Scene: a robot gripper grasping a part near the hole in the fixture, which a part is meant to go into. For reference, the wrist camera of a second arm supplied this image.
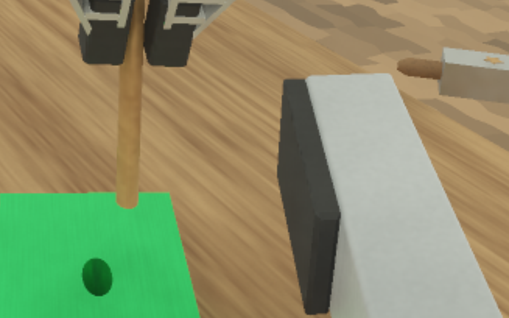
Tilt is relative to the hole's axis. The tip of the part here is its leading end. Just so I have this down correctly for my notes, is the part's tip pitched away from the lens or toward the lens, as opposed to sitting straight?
Toward

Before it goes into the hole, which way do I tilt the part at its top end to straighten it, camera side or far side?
Camera side

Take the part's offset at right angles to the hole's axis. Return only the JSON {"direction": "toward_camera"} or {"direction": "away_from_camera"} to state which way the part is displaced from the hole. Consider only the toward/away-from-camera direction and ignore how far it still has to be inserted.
{"direction": "away_from_camera"}

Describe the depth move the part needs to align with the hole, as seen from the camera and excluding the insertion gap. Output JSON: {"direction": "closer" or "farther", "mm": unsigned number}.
{"direction": "closer", "mm": 14.5}

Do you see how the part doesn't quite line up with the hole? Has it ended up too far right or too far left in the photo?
It's ended up too far right.

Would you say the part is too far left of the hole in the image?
No
